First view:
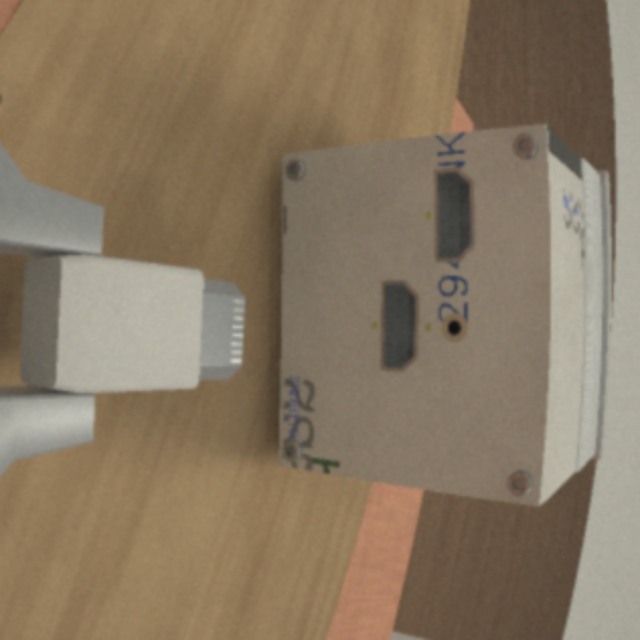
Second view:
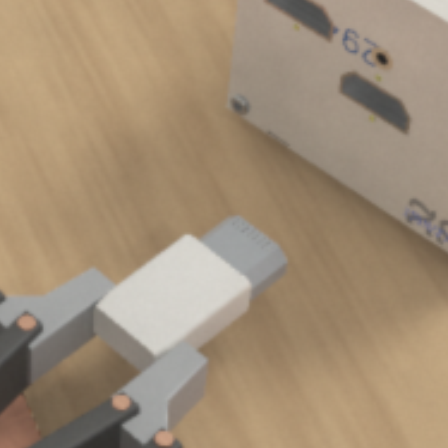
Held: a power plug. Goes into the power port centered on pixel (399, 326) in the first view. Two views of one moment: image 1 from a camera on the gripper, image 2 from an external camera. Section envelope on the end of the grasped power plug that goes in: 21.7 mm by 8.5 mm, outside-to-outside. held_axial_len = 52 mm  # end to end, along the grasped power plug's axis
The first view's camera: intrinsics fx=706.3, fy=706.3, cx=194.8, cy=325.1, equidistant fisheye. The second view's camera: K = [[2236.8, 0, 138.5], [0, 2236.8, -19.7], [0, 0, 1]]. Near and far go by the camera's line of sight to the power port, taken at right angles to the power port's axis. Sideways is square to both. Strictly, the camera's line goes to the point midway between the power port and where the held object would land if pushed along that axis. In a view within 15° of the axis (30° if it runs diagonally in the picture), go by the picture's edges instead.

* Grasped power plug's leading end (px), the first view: [229, 330]
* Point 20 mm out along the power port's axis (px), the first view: [364, 327]
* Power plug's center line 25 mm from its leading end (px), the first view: [149, 326]
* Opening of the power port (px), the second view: [375, 99]
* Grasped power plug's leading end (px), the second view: [258, 240]
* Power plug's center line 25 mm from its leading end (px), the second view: [194, 289]
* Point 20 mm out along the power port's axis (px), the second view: [330, 136]
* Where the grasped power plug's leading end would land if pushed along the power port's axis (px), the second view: [369, 145]
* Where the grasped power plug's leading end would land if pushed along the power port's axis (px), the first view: [342, 326]

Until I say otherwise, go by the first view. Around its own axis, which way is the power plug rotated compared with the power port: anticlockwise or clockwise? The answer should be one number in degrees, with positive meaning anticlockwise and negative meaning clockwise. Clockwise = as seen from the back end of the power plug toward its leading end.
-0.3

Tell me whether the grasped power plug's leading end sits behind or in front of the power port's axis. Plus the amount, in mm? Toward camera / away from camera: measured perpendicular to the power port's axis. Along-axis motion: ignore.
18.1 mm behind

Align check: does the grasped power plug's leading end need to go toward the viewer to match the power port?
Yes

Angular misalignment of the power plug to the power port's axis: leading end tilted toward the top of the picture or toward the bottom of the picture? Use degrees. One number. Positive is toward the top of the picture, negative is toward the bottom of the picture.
-3.0

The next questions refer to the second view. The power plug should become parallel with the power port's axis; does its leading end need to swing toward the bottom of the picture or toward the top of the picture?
Up

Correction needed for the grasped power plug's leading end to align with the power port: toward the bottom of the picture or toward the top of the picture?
Up
